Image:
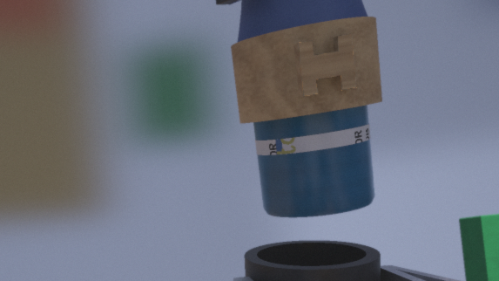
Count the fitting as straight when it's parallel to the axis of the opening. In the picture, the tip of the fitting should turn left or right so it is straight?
left
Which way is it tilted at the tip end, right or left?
right
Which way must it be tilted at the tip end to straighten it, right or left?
left
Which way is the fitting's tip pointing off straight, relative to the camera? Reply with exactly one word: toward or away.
away
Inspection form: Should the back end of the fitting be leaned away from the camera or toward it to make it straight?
The back end should be leaned 1.7° away from the camera.
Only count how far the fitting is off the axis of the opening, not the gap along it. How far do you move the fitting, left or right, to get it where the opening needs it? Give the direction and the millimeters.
2.2 mm left
